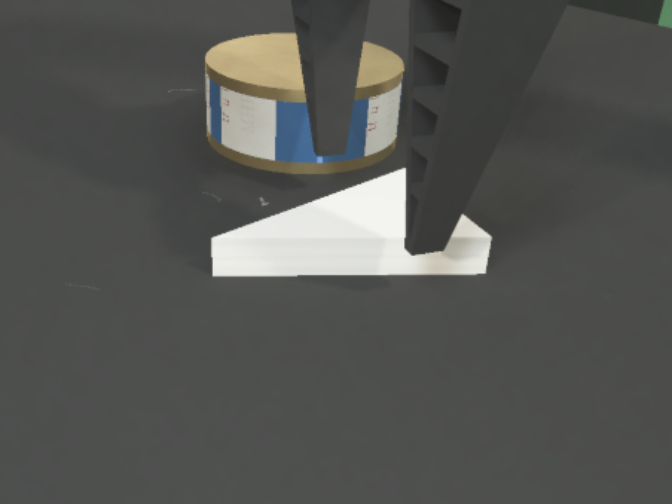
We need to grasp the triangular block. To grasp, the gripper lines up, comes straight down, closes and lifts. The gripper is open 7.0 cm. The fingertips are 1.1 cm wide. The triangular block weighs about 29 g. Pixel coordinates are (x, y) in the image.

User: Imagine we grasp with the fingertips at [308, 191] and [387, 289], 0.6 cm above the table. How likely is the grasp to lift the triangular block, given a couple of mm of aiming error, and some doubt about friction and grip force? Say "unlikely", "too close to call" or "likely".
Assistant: likely
